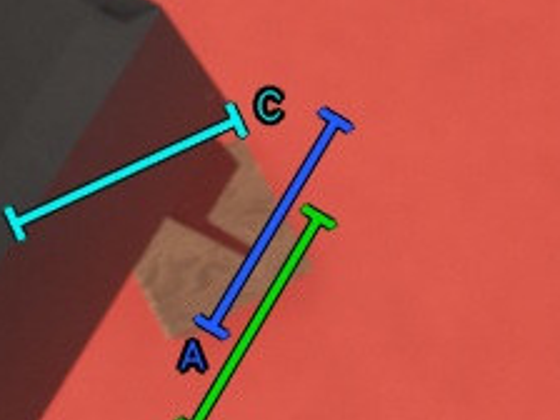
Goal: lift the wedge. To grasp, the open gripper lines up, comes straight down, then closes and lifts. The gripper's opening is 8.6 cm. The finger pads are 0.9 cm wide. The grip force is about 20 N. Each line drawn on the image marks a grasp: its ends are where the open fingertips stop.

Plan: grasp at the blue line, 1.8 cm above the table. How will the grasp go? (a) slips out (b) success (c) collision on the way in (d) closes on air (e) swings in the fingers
c
